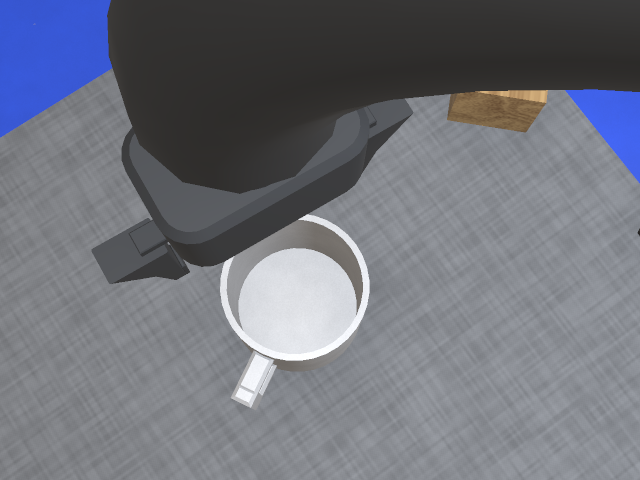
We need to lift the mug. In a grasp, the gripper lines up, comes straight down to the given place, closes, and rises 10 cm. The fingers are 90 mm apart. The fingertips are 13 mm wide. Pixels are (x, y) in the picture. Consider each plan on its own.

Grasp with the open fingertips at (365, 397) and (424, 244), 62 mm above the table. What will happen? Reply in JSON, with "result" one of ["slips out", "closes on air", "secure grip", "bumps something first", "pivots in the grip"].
{"result": "closes on air"}

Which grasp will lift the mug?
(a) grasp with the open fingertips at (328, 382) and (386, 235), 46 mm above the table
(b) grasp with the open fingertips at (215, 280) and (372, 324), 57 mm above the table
(b)

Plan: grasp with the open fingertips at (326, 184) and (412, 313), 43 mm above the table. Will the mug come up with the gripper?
No

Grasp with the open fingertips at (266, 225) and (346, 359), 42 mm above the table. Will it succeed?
Yes

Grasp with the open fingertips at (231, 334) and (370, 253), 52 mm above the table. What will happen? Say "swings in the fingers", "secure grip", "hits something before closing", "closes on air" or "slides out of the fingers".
secure grip

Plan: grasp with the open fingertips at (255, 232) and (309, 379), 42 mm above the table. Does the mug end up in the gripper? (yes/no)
yes

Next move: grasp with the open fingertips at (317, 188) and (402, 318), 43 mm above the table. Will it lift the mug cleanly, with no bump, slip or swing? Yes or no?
No

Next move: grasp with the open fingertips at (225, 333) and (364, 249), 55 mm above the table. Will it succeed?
Yes

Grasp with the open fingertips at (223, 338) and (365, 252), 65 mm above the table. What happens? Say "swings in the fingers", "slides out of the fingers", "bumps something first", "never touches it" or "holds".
holds
